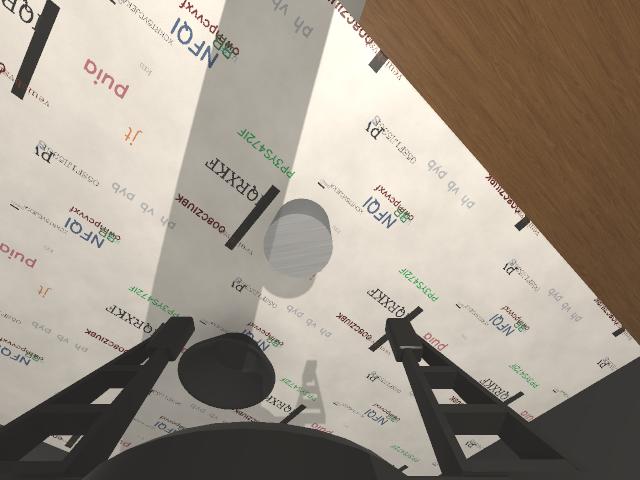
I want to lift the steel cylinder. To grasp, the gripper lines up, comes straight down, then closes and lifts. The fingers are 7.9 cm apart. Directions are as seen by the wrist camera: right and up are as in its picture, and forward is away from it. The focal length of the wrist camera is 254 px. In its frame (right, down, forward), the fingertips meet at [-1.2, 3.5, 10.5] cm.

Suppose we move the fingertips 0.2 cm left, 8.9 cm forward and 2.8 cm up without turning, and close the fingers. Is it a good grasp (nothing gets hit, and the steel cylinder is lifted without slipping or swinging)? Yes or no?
No

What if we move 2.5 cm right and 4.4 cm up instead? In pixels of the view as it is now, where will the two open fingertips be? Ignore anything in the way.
[256, 216] and [445, 218]

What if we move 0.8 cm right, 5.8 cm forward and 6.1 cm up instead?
[252, 198] and [374, 200]

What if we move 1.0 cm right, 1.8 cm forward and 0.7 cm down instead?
[233, 326] and [396, 327]

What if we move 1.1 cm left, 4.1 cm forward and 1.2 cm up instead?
[211, 278] and [348, 279]
